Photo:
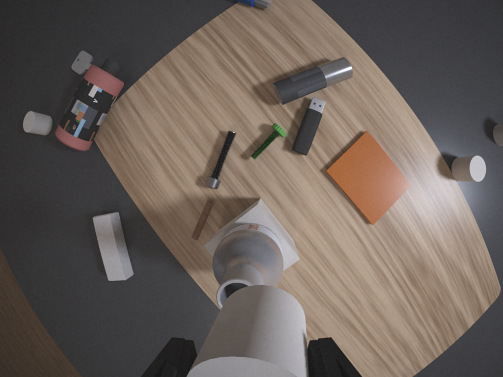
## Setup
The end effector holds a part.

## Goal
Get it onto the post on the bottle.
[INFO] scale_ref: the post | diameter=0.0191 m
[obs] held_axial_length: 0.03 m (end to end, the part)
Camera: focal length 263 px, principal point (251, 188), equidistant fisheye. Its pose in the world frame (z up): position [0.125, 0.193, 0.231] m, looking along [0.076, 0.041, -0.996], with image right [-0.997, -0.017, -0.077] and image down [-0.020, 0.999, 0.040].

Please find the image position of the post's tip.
(238, 299)
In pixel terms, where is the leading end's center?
(262, 321)
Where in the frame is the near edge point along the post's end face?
(241, 279)
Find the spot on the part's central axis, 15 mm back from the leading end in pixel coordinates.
(255, 353)
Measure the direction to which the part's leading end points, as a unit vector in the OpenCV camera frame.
[0.14, -0.09, 0.99]
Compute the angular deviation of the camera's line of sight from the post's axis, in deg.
27
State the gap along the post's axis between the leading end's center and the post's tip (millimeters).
33.5
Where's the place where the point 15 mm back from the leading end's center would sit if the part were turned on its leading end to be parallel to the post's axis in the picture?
(259, 351)
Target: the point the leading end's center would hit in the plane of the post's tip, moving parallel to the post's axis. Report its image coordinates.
(265, 279)
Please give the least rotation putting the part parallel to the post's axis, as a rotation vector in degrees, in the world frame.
[3, -4, 0]
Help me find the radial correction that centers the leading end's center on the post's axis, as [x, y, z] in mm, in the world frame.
[11.3, 9.7, 0.0]
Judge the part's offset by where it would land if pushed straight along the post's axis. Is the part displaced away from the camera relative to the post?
No
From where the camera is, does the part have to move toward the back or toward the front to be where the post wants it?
back
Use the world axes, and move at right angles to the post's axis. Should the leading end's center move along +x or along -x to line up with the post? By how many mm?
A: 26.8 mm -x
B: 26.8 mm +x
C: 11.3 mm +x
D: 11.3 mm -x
C
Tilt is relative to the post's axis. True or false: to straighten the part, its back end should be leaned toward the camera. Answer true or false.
true
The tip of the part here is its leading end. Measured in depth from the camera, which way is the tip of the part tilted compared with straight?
Toward the camera
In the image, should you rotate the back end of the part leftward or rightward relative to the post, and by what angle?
Rightward, 3°
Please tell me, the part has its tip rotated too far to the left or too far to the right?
Too far to the right.
